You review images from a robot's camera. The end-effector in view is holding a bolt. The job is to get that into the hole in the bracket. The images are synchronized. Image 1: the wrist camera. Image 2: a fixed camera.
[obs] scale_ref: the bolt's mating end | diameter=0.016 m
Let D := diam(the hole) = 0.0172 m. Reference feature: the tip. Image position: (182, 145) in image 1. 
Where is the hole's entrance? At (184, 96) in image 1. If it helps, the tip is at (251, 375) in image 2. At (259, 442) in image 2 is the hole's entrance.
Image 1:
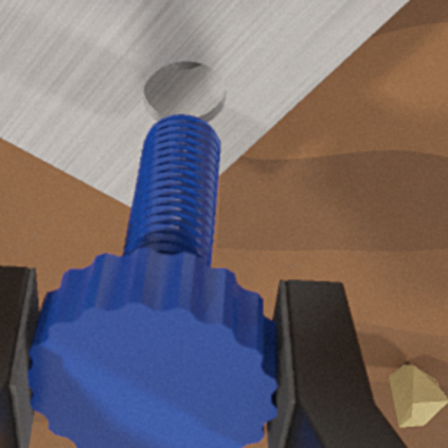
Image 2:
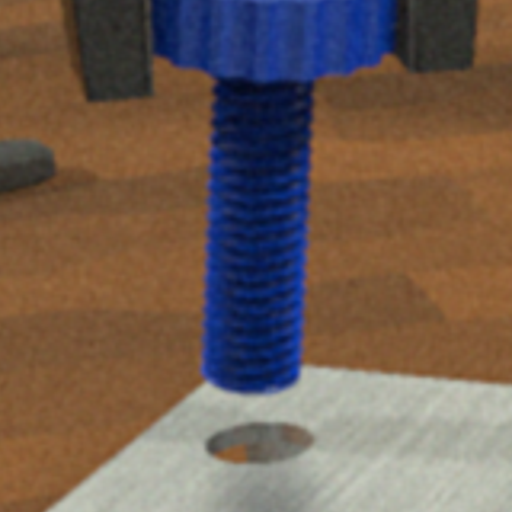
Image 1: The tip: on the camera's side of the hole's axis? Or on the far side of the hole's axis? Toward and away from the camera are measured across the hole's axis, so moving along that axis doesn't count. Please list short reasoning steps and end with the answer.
Image 1: tip at (182, 145), hole at (184, 96)
Image 2: tip at (251, 375), hole at (259, 442)
Let g be the gap along the axis, d the offset away from image 1's camera, and s the offset to the right in image 1
s ≈ -0.7 mm
In image 1 it looks 9.8 mm out along the axis: 0.6 g + 0.8 d = 9.8
In image 2 it looks 10.5 mm out along the axis: 0.93 g + 0.37 d - 0.08 s = 10.5
Solving: g = 9.1 mm, d = 5.5 mm
Answer: Far side
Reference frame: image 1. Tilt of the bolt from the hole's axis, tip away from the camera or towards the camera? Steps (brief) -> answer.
Tip at (182, 145)
50 mm back along its center line: (158, 316)
If it were straight, that would be at (185, 339)
The difference has a component of 20.2 px towards the camera
At about 3.78 px/mm, that's 20.2 / 3.78 = 5.3 mm
Its back end leans asin(5.3 / 50) = 6° that way, so its tip points away from the camera
Answer: Away
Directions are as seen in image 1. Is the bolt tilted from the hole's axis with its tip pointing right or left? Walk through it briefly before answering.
Tip at (182, 145)
50 mm back along its center line: (158, 316)
If it were straight, that would be at (185, 339)
The difference has a component of 26.3 px left
At about 6.06 px/mm, that's 26.3 / 6.06 = 4.3 mm
Its back end leans asin(4.3 / 50) = 5° that way, so its tip points right
Answer: Right
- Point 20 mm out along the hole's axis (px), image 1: (185, 160)
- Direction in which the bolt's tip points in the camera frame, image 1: [0.16, -0.66, 0.73]
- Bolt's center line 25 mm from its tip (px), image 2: (257, 227)
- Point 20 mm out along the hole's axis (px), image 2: (250, 321)
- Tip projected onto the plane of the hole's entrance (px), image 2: (255, 430)
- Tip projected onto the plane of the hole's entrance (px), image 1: (181, 116)
